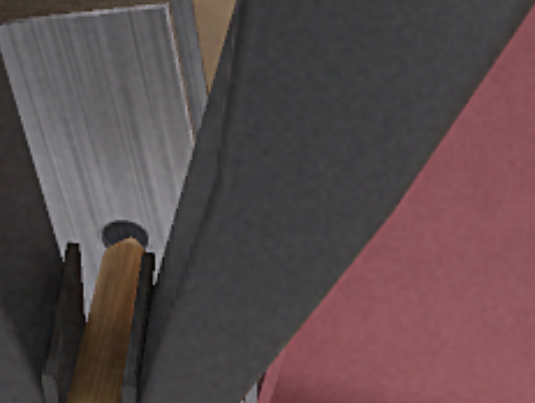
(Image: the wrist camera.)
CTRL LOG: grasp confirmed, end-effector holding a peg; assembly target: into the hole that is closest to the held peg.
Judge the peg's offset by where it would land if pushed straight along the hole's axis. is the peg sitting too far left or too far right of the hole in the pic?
too far right
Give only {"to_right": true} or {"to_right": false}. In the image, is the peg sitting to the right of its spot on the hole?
{"to_right": true}
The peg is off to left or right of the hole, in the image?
Right
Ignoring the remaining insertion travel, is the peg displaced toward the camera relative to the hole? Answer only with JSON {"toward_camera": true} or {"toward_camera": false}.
{"toward_camera": true}
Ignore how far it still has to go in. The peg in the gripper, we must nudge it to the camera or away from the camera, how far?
Away from the camera, 9 mm.
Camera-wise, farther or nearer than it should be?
Nearer
